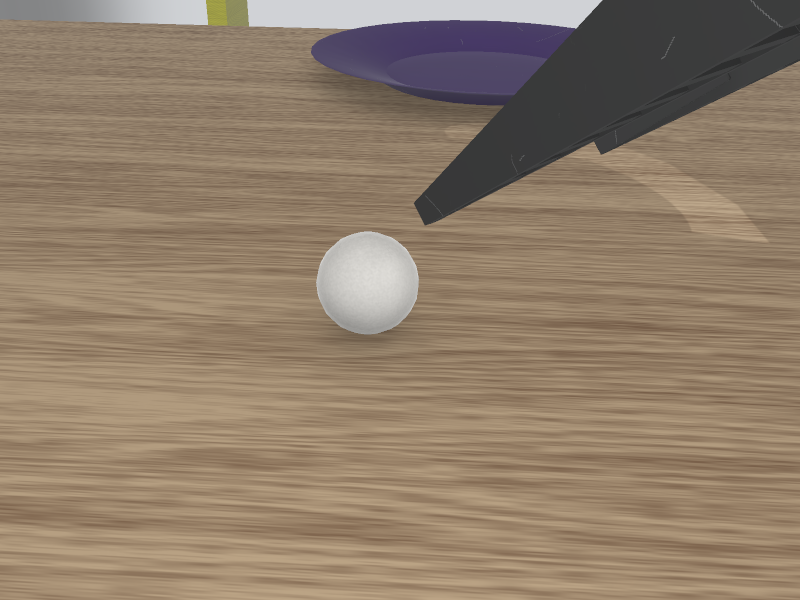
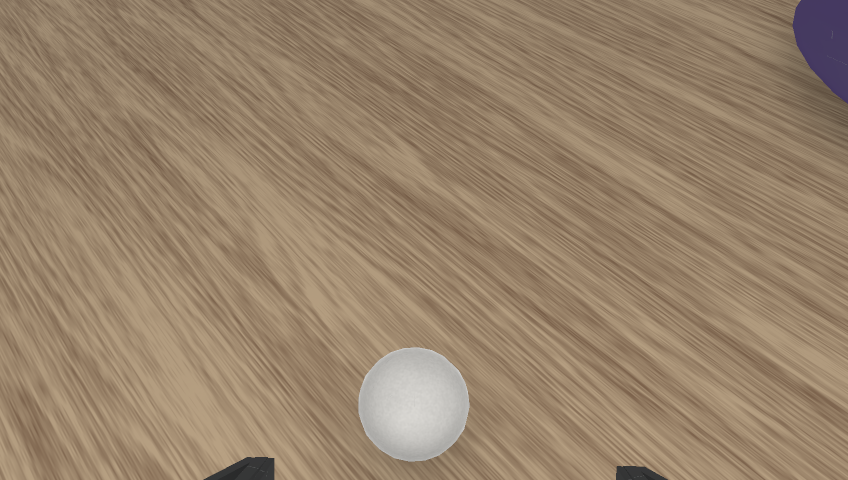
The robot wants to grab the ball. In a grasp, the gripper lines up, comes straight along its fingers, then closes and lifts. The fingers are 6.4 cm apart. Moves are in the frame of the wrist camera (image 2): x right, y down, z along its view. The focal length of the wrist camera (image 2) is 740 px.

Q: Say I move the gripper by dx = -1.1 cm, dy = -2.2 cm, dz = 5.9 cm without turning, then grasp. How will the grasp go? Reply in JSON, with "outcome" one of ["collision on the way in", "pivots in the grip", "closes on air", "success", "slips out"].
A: {"outcome": "closes on air"}

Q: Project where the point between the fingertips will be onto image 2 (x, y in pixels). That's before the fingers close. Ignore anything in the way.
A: (398, 325)

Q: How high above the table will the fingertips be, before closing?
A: 3.4 cm

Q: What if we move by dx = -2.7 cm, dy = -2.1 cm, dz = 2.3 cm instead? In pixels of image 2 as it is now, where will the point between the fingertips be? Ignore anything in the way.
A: (318, 344)

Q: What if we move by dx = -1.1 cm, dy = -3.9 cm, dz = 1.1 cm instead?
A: (390, 266)

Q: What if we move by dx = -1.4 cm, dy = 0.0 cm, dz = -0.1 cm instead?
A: (367, 478)

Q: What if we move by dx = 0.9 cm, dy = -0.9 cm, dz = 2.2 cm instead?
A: (480, 404)

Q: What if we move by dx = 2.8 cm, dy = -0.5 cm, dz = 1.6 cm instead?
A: (577, 428)

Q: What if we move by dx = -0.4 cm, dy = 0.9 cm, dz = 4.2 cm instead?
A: (424, 456)

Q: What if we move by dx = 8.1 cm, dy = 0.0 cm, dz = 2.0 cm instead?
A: (819, 446)
